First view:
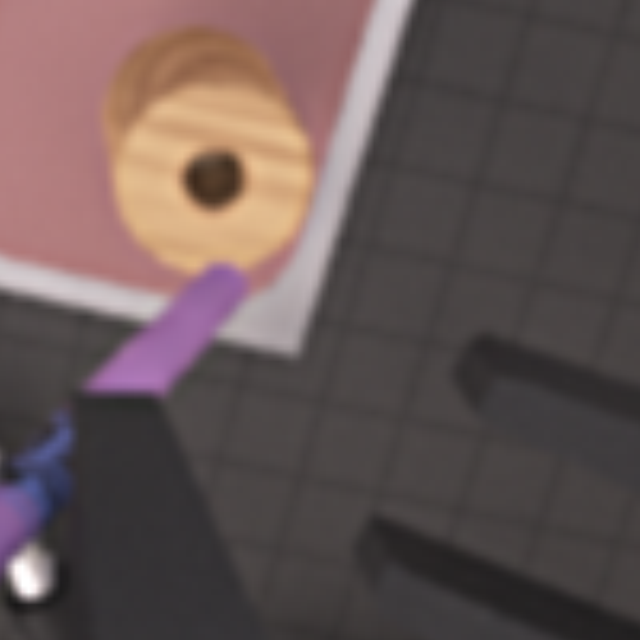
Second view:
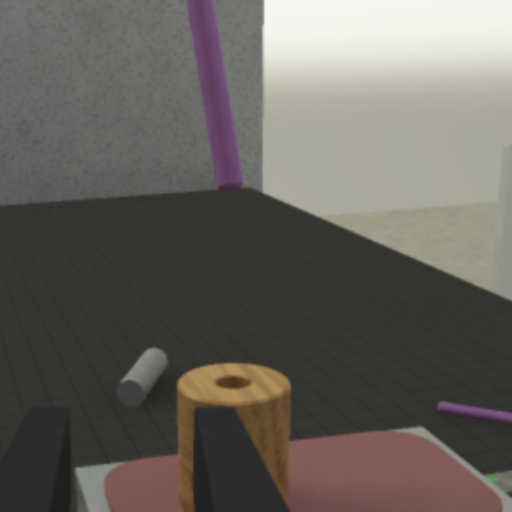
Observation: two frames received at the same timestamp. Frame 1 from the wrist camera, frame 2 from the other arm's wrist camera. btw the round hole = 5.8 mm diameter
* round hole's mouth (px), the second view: (233, 381)
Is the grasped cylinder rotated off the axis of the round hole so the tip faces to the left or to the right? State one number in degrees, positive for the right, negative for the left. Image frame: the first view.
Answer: +20
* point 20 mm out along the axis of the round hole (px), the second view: (233, 259)
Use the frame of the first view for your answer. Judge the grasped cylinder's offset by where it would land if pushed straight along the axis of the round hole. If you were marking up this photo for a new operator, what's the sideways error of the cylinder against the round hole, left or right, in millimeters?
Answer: Left, 1.9 mm
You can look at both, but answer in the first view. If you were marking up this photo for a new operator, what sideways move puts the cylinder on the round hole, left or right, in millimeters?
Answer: Right, 1.9 mm
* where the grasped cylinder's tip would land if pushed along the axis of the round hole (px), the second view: (231, 376)
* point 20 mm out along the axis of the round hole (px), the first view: (239, 252)
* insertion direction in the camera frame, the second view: [0.04, 0.95, 0.32]
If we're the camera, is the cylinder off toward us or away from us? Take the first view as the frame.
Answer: toward us
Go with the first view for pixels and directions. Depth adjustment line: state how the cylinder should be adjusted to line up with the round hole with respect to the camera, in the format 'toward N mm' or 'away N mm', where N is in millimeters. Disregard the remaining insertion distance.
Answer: away 1.7 mm
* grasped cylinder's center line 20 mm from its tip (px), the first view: (144, 369)
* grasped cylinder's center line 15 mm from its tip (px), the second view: (214, 93)
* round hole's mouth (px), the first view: (215, 180)
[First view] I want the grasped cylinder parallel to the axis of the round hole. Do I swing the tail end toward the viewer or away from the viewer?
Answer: away
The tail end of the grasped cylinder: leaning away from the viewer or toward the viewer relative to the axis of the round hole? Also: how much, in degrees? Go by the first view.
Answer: 9 deg toward
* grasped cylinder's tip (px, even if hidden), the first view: (224, 284)
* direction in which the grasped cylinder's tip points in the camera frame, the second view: [0.16, 0.99, -0.03]
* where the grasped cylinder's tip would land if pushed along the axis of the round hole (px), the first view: (189, 169)
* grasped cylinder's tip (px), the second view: (230, 189)
